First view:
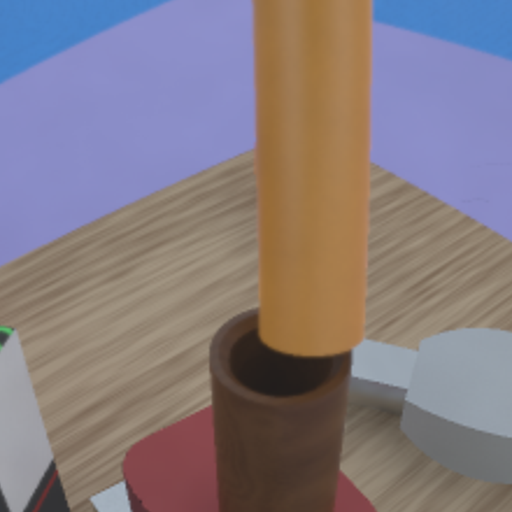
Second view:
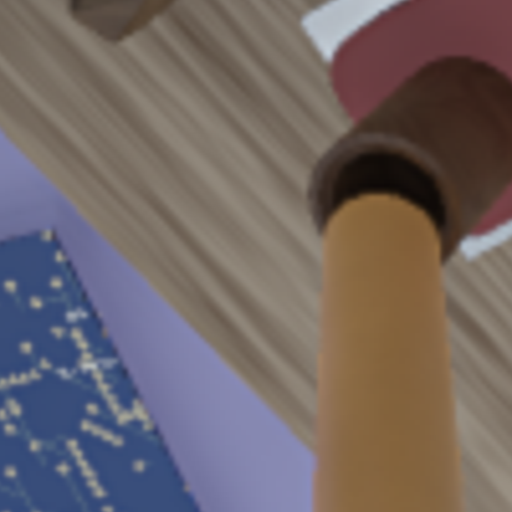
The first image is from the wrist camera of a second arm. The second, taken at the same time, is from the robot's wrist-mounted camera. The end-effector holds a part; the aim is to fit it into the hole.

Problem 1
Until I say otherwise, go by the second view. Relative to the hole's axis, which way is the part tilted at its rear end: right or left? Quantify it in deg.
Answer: 18 deg right

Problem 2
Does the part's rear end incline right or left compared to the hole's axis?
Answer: right

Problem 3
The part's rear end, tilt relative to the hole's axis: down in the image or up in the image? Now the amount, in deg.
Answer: 1 deg down

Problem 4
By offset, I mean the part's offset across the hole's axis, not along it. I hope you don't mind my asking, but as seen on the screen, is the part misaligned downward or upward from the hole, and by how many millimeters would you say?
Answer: Downward, 4.3 mm
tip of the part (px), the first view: (311, 332)
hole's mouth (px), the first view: (281, 351)
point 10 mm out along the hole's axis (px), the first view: (282, 298)
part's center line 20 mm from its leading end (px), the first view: (313, 193)
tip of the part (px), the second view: (382, 247)
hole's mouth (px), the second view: (385, 208)
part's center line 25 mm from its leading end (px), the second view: (384, 317)
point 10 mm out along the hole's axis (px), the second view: (361, 233)
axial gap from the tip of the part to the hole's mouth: 3.4 mm
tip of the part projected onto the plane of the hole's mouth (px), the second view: (390, 239)
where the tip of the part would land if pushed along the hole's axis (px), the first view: (310, 350)
